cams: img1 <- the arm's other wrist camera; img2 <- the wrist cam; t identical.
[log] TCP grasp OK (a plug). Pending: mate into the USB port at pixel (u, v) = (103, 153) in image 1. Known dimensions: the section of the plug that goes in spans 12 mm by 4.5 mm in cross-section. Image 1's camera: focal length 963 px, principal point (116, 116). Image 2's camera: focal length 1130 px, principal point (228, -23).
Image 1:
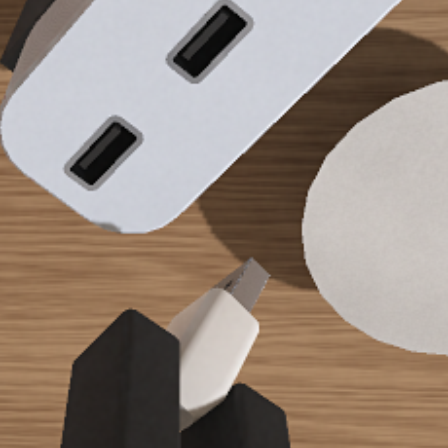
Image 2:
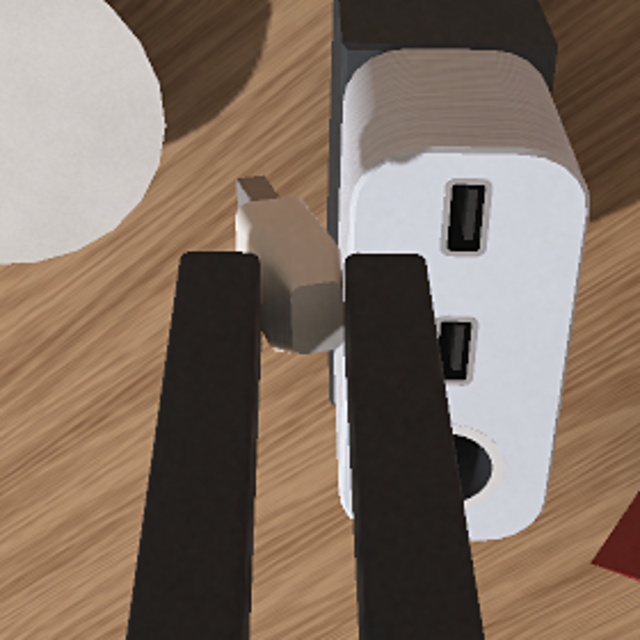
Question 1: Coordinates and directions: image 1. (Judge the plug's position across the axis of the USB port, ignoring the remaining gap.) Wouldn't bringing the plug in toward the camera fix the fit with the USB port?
Yes

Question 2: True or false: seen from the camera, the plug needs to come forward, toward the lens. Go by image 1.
True

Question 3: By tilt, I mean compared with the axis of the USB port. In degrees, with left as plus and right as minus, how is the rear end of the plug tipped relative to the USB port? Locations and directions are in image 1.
+21°

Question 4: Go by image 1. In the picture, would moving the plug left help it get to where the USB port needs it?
Yes

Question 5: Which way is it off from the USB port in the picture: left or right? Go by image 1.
Right

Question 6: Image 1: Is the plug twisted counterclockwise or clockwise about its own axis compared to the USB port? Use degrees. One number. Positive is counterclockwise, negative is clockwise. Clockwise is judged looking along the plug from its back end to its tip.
+1

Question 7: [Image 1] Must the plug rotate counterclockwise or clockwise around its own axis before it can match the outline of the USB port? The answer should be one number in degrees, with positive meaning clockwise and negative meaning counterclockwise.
+1

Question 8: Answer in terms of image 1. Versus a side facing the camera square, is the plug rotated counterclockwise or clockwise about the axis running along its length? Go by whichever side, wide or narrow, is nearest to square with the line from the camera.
clockwise

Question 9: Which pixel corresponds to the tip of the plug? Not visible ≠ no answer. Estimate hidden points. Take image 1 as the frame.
(239, 282)

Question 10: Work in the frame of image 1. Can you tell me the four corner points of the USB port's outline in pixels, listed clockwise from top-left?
(115, 119), (138, 137), (91, 186), (68, 169)

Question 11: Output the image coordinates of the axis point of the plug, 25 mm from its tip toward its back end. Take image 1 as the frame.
(186, 374)

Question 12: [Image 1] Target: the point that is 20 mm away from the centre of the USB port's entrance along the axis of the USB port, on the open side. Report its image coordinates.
(92, 217)

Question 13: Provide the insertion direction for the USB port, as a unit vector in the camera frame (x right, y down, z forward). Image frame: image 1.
[0.07, -0.45, 0.89]

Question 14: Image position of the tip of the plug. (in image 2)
(252, 213)

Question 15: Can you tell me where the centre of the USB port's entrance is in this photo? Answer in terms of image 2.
(465, 218)

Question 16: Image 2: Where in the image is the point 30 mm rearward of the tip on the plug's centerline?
(307, 301)

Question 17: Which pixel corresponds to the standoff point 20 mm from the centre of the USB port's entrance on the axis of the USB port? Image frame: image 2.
(485, 306)

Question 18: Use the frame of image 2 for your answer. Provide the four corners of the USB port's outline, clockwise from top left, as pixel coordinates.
(452, 184), (485, 184), (479, 251), (446, 250)

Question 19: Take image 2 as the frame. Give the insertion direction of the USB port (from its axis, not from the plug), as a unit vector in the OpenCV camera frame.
[0.05, -0.42, 0.91]

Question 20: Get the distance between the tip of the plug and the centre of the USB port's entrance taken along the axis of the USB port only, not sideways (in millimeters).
3.5 mm

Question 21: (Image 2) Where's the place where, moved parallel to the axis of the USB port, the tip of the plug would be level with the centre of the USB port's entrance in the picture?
(253, 200)

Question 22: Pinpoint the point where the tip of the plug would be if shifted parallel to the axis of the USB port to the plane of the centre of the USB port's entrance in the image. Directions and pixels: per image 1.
(238, 270)
